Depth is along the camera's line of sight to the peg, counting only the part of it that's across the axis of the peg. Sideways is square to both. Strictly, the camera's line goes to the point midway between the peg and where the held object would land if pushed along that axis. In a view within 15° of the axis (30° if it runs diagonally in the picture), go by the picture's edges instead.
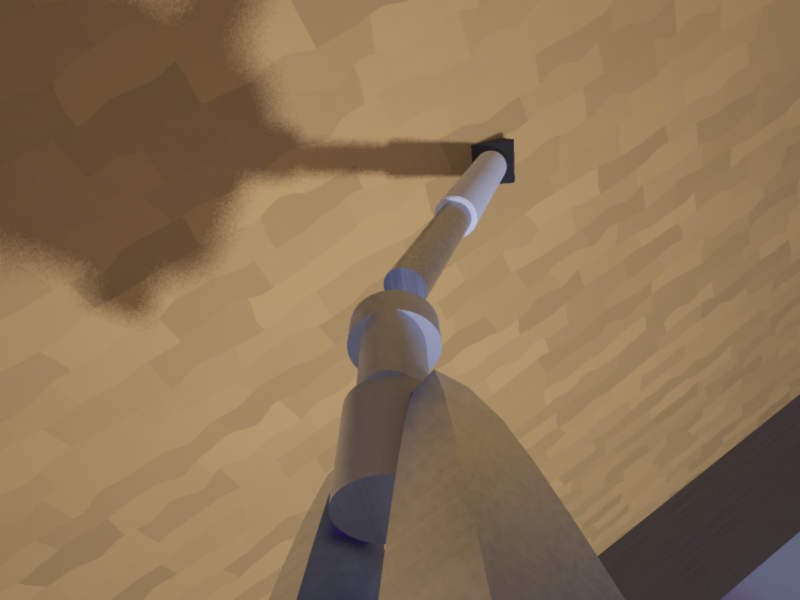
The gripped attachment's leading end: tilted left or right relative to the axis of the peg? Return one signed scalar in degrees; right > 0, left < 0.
-18.9
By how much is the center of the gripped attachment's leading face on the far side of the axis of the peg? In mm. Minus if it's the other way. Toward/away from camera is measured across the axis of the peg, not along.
-3
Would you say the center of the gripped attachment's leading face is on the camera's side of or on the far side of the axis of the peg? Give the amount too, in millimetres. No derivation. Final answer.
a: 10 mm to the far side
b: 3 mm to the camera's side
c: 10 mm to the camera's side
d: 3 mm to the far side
b
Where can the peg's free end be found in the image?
(405, 288)
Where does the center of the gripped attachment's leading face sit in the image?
(394, 326)
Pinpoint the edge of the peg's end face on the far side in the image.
(395, 304)
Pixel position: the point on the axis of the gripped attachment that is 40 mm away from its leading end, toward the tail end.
(393, 477)
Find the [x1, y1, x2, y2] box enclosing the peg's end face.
[383, 267, 427, 308]
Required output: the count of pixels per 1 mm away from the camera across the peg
2.9
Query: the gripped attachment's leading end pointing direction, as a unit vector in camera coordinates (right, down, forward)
[-0.01, -0.56, 0.83]
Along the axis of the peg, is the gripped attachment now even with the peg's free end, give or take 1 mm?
no
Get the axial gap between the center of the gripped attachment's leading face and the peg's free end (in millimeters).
20 mm
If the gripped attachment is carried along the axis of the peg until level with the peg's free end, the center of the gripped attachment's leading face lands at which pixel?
(420, 286)
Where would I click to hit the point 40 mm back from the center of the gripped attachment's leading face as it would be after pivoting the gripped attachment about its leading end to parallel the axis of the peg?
(308, 459)
